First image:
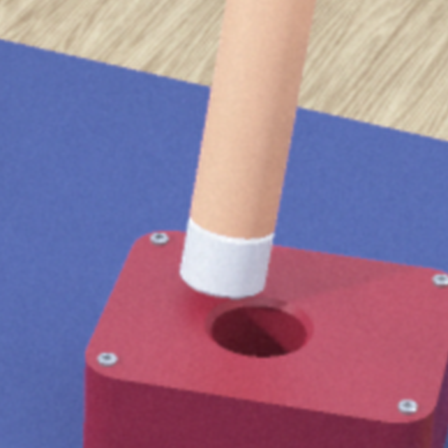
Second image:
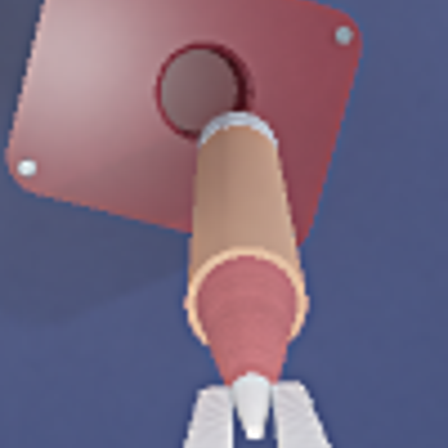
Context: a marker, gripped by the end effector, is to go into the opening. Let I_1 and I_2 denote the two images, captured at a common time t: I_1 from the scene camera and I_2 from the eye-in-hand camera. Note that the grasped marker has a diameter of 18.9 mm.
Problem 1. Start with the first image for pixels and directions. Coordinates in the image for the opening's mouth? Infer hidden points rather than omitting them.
[259, 326]

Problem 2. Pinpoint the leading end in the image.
[221, 282]

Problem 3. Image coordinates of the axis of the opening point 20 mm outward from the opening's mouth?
[263, 249]

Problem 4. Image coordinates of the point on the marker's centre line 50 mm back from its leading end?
[258, 73]

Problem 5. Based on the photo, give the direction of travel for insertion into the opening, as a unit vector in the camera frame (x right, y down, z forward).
[-0.01, 0.86, 0.51]

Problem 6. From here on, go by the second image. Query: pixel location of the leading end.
[237, 150]

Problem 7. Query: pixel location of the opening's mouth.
[205, 92]

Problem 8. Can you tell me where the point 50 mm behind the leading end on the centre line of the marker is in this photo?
[240, 208]

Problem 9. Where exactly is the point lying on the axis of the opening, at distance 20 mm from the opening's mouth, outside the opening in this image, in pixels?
[215, 95]

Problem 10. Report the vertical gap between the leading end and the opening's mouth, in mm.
2.7 mm

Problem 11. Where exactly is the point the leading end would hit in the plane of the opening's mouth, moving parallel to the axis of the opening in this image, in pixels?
[235, 149]

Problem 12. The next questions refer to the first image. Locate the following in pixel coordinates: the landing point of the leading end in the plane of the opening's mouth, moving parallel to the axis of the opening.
[221, 292]

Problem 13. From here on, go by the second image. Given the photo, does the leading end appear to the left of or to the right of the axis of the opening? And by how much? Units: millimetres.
Right, 7.3 mm

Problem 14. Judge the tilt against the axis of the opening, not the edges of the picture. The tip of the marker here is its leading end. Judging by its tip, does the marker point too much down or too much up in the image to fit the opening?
up

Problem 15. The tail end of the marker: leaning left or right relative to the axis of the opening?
Left

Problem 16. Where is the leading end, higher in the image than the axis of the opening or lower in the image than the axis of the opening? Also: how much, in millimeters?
Lower, 13.6 mm

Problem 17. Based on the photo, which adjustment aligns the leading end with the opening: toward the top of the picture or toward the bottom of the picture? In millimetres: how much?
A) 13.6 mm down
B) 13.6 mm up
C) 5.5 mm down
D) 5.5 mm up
B
